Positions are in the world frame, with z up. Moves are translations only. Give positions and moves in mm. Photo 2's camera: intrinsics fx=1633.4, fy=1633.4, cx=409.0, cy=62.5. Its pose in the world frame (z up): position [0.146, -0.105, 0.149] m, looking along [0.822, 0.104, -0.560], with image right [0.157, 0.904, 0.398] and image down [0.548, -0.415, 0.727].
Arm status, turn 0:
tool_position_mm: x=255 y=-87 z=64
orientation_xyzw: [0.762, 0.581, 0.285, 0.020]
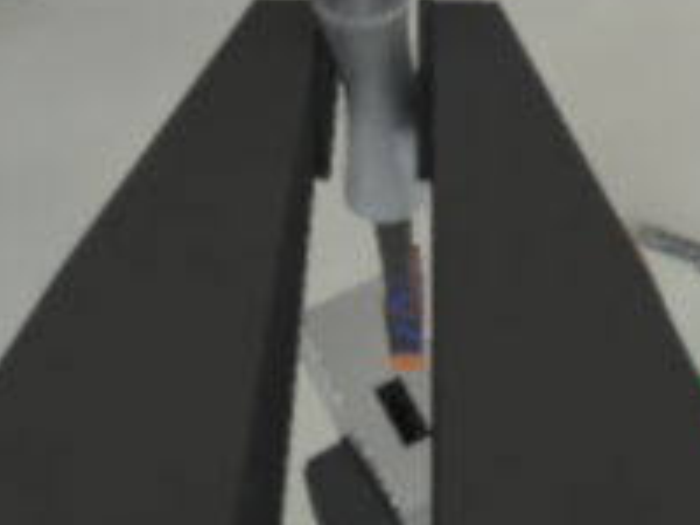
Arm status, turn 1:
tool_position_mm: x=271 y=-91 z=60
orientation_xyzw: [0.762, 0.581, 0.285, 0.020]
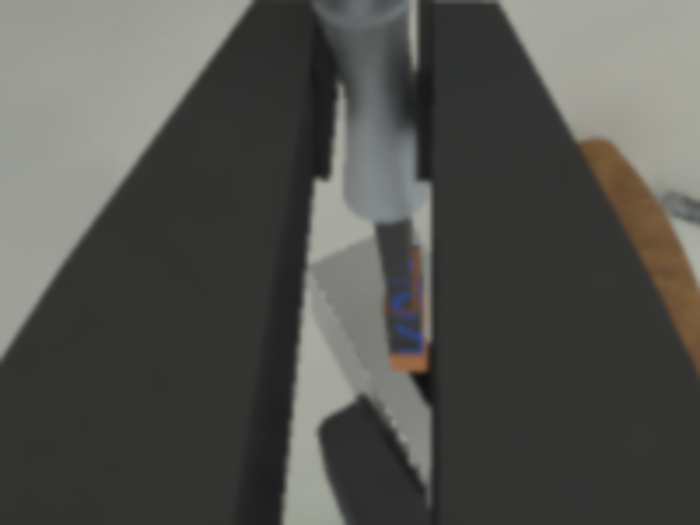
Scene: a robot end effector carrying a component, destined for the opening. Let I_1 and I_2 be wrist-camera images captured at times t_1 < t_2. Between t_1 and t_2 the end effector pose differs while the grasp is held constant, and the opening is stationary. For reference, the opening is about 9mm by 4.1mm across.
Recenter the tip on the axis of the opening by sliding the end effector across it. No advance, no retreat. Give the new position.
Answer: x=271 y=-90 z=62

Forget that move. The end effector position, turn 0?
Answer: x=255 y=-87 z=64
